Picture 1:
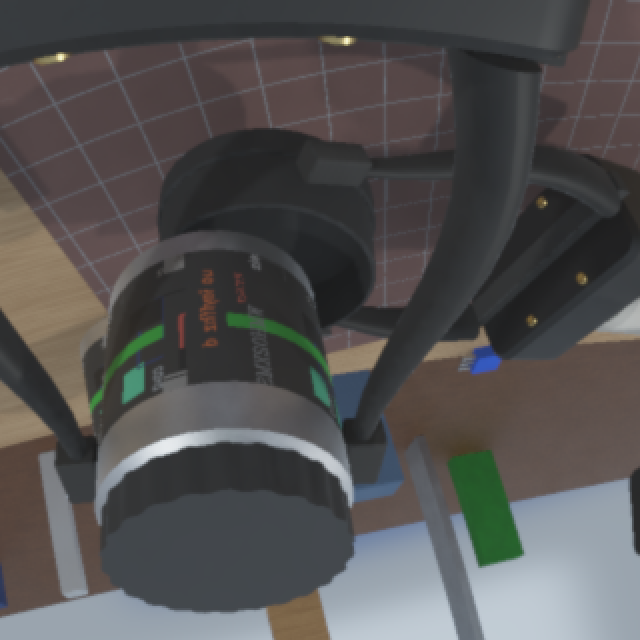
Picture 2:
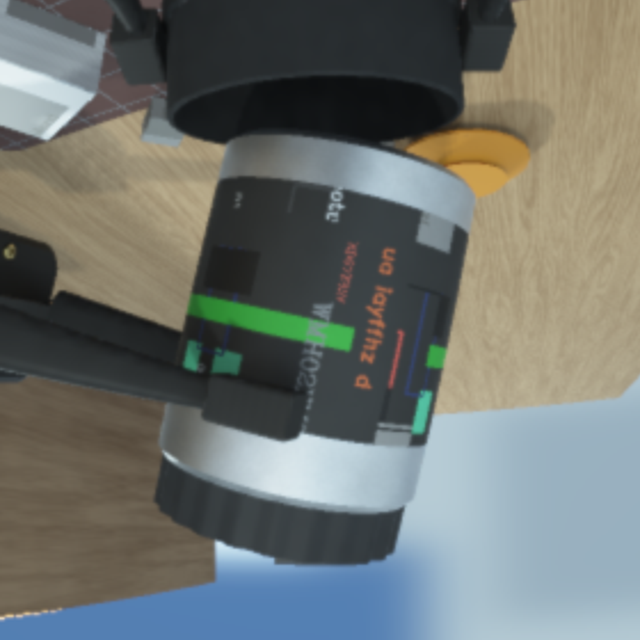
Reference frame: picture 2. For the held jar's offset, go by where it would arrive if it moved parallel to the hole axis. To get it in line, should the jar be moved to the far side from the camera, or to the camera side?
To the camera side, 15.1 mm.

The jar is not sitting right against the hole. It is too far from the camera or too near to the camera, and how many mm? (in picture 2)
Too far from the camera, by 15.1 mm.

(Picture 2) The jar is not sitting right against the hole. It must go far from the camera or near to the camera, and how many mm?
Near to the camera, by 15.1 mm.

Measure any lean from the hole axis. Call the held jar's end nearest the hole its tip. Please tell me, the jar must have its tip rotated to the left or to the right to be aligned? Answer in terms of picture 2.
To the left.

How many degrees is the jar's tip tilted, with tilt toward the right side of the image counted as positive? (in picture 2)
14°

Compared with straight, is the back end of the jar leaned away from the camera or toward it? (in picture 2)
Toward the camera

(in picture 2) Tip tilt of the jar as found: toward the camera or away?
As found, the tip is tilted 2° away from the camera.

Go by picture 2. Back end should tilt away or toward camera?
away

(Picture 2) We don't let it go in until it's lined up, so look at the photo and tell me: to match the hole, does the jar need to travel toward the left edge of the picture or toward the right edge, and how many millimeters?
Toward the left edge, 8.0 mm

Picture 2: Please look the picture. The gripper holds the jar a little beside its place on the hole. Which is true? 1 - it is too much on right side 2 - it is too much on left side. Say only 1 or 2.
1
